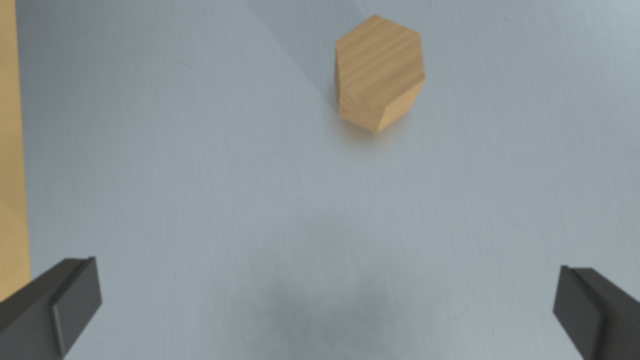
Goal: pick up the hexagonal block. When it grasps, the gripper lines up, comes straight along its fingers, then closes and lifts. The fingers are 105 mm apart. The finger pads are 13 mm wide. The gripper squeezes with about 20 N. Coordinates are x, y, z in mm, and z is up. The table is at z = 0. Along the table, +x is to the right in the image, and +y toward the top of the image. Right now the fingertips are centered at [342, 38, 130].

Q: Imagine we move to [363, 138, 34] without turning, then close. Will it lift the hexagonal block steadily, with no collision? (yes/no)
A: yes

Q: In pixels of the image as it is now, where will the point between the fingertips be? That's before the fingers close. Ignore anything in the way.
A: [375, 43]

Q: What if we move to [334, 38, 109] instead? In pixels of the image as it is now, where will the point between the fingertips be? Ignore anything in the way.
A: [295, 282]
